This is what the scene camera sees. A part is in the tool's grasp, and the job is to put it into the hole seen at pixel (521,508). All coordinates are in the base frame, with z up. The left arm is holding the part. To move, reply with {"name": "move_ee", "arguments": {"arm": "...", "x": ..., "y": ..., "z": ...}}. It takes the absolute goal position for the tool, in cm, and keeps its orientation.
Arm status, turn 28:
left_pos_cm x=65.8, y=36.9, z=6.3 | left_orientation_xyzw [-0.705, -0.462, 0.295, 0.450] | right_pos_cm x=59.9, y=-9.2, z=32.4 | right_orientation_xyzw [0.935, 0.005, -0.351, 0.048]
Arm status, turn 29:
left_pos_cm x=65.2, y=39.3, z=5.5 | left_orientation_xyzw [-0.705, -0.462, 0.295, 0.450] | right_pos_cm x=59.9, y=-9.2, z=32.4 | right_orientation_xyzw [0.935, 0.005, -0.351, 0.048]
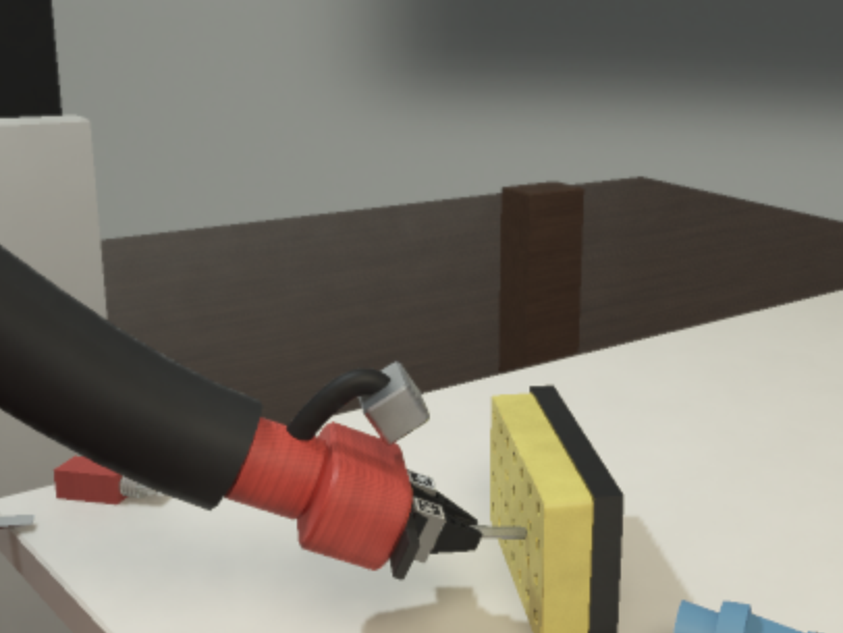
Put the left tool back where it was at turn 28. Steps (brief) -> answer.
Now at x=65.2, y=39.3, z=5.5
Move by x=0.6, y=-2.4, z=0.8
x: 65.2 + 0.6 = 65.8
y: 39.3 - 2.4 = 36.9
z: 5.5 + 0.8 = 6.3
Answer: {"name": "move_ee", "arguments": {"arm": "left", "x": 65.8, "y": 36.9, "z": 6.3}}
